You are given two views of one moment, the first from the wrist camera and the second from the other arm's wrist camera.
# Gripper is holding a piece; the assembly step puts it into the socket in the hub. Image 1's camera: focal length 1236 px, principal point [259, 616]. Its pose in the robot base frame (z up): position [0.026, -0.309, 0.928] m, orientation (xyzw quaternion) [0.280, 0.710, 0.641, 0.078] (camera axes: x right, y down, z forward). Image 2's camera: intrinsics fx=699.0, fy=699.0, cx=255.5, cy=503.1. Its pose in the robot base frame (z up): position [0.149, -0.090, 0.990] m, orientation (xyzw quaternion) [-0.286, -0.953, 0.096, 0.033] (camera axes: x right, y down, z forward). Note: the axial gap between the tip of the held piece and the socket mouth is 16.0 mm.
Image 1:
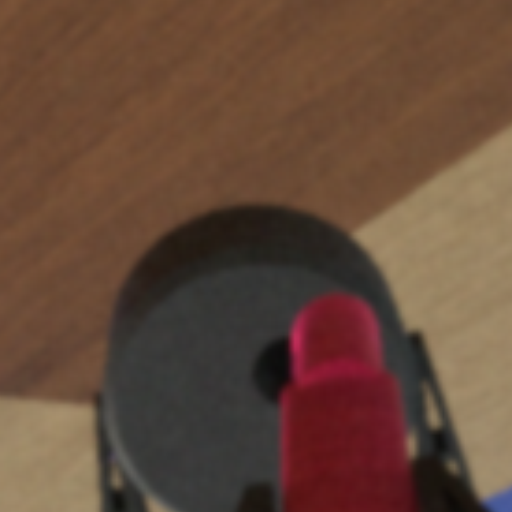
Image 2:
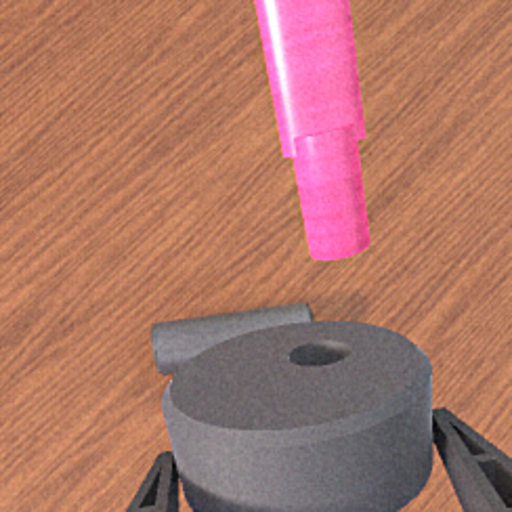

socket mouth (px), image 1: [291, 372]
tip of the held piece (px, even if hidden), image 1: [335, 332]
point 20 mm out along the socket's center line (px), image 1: [301, 430]
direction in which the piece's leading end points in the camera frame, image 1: [0.02, -0.59, 0.80]
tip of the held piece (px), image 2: [340, 250]
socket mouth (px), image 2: [319, 353]
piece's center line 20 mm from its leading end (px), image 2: [324, 143]
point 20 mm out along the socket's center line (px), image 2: [308, 252]
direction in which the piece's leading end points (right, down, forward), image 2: [0.22, 0.81, 0.55]
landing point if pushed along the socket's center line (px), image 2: [346, 325]
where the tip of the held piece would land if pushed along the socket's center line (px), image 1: [325, 291]
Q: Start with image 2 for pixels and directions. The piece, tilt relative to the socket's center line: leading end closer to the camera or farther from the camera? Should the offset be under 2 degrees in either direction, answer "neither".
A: neither
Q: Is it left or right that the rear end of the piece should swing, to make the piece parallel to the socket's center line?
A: right
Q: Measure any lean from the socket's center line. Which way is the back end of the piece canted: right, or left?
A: It's canted left.
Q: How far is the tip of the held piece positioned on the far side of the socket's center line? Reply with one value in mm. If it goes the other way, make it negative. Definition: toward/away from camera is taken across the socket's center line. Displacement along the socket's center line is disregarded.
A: 13.2
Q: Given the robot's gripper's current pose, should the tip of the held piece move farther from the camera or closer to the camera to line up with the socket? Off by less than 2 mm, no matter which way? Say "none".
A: closer
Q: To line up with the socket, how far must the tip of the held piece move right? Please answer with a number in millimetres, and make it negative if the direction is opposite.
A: -6.2
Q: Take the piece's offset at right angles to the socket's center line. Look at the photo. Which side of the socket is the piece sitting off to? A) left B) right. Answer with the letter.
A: B
